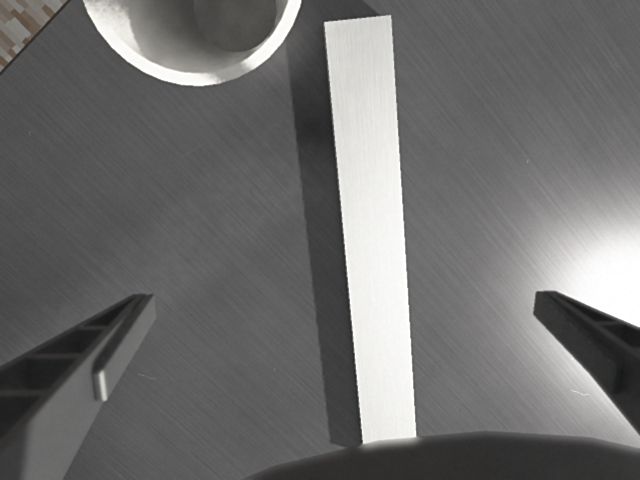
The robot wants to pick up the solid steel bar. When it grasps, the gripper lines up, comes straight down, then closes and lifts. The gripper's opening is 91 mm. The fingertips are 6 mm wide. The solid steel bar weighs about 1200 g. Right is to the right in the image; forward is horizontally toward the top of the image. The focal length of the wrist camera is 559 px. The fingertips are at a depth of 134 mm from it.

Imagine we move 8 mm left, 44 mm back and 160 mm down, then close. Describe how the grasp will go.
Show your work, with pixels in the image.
Open fingertips: (224, 263) and (393, 262)
Their height above the table: 9 mm
Way in: a finger hits the solid steel bar at (400, 264).
Answer: A finger hits the solid steel bar on the way in.
